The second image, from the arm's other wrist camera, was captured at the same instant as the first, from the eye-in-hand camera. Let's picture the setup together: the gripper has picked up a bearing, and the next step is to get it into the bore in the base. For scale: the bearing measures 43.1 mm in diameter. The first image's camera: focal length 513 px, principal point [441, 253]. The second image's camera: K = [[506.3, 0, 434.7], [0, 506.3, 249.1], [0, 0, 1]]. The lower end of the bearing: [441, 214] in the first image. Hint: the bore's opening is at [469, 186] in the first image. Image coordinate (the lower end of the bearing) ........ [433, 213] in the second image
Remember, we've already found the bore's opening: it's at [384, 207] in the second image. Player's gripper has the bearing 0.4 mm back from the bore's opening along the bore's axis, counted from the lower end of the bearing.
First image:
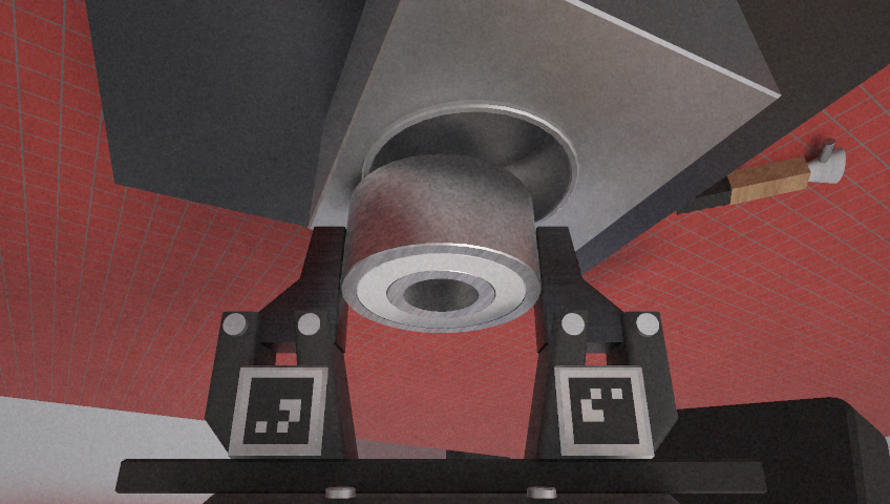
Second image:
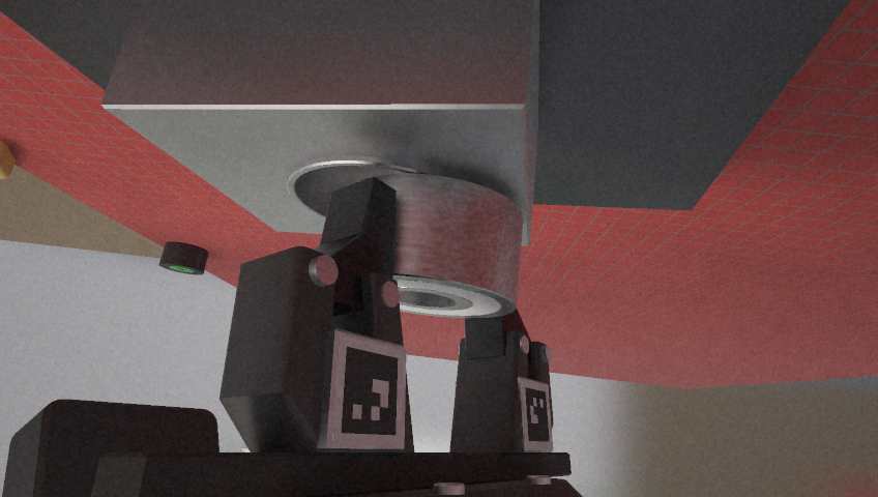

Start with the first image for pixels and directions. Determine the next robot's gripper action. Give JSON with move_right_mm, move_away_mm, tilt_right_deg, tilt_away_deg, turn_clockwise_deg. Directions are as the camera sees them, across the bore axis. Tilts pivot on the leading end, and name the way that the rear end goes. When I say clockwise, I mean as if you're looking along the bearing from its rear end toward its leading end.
{"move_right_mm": 6.5, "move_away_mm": -10.2, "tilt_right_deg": 0, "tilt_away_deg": 0, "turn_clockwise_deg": 0}
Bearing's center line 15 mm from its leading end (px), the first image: [441, 270]
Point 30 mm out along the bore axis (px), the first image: [473, 312]
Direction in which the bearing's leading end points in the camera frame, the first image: [0.00, -0.86, 0.51]
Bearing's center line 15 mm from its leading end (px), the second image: [425, 273]
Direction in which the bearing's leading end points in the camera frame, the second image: [0.12, -0.95, 0.29]
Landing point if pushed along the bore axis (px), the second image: [433, 211]
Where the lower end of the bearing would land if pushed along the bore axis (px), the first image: [441, 213]
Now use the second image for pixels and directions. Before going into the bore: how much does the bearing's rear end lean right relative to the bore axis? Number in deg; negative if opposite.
0.0
